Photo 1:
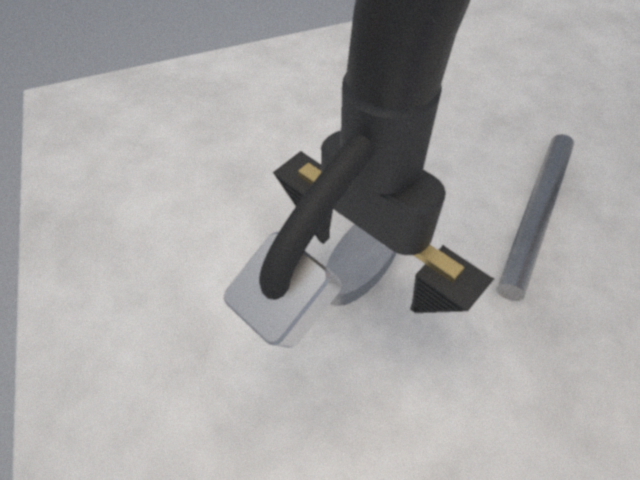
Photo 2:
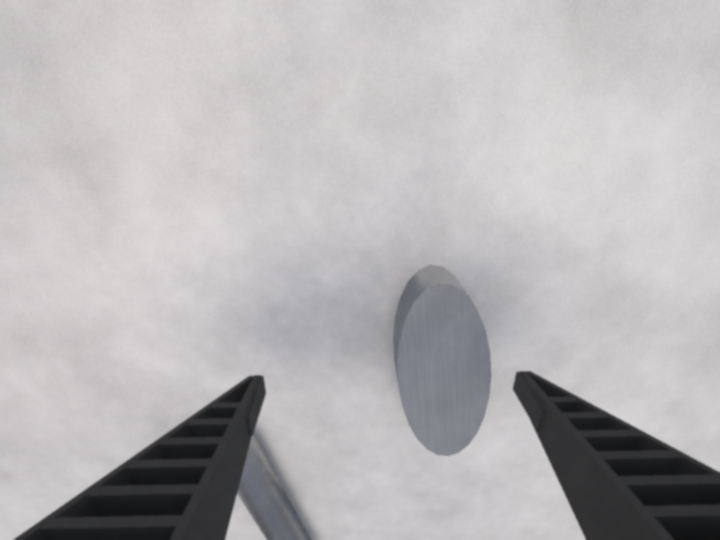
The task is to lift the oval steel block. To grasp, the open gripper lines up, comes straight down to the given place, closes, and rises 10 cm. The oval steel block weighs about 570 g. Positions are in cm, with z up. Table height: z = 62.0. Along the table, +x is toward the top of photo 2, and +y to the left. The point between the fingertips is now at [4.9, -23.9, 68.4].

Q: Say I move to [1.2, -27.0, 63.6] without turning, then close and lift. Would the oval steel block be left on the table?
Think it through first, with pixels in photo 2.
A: Open fingertips: [360, 373] and [522, 370]
Their height above the table: 1.6 cm
Way in: clear.
The fingers overlap it by 0.3 cm from their tips.
Width at the pads: 4.4 cm
Once gripped, the pads press on it head-on.
Weight: about 570 g
Center of mass: [439, 367], 0.2 cm horizontally from the middle of where it's gripped
The pads can hold that.
Answer: No

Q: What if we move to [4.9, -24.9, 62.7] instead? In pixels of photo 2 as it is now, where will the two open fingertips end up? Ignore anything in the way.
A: [316, 297] and [485, 295]

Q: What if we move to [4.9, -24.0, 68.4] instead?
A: [268, 384] and [516, 380]

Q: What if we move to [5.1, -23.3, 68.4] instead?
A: [244, 379] and [495, 374]

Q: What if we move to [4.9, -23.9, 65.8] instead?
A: [280, 337] and [486, 333]

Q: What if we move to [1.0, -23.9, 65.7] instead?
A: [290, 409] and [471, 406]

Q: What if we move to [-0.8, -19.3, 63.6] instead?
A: [209, 406] and [365, 403]

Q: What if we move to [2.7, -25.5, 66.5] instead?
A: [322, 393] and [523, 390]
